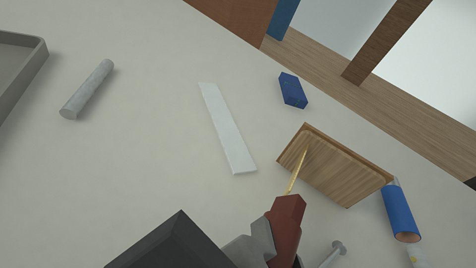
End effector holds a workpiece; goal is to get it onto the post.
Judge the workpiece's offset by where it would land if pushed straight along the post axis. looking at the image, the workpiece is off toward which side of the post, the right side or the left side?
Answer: the right side

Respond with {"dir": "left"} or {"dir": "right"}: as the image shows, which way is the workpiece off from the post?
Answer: {"dir": "right"}

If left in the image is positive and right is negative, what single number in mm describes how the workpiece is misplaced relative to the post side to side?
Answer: -3.6 mm

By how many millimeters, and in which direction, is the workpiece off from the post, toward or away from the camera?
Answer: 5.8 mm toward the camera

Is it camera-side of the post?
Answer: Yes.

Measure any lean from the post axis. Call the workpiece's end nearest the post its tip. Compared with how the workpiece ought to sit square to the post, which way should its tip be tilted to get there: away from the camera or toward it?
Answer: Away from the camera

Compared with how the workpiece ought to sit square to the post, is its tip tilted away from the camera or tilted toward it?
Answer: Toward it

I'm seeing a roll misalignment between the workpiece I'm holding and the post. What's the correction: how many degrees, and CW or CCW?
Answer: 26° CCW
